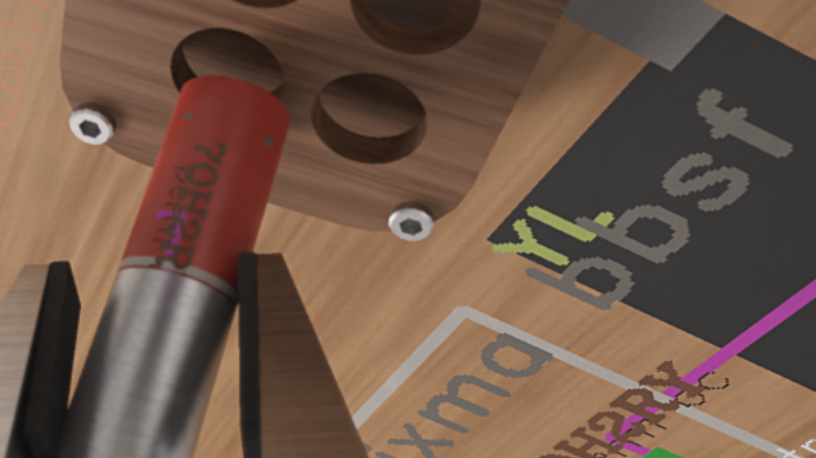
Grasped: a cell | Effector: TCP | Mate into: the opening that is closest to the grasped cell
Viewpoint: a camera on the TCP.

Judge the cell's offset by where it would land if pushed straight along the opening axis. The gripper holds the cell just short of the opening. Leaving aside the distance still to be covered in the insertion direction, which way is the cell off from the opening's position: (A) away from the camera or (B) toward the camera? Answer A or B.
A
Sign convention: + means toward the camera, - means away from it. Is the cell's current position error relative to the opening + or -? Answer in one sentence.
The error is -.
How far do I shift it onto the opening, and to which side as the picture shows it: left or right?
2.4 mm to the left
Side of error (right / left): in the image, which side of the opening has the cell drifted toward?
Right
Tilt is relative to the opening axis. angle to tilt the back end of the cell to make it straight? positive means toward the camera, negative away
+21°
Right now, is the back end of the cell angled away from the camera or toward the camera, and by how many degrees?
Away from the camera, 21 degrees
